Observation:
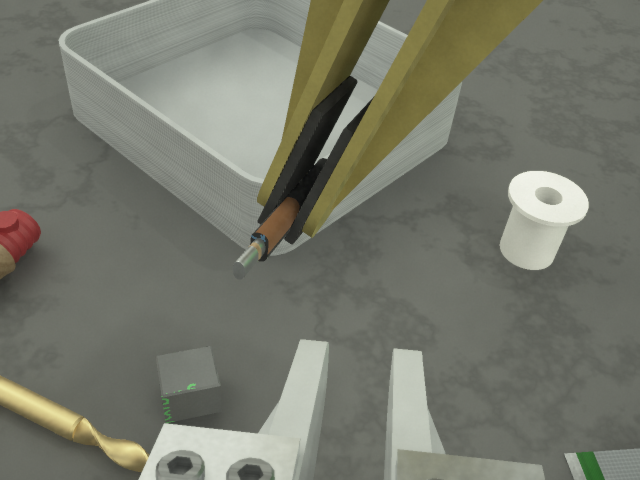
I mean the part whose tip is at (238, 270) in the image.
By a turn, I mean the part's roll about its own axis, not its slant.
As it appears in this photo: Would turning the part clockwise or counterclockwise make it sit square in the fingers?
clockwise

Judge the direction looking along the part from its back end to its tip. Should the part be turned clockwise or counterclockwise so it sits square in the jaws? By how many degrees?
counterclockwise, 17°
